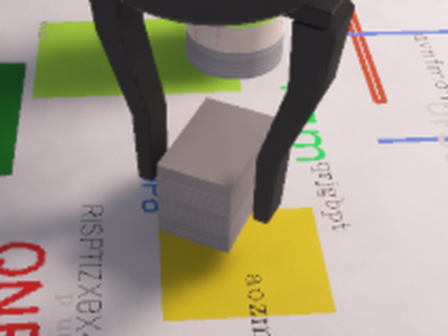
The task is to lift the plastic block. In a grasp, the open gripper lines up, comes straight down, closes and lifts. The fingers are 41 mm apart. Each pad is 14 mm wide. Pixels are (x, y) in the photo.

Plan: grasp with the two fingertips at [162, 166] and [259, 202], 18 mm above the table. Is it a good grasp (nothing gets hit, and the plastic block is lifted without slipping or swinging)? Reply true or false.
true
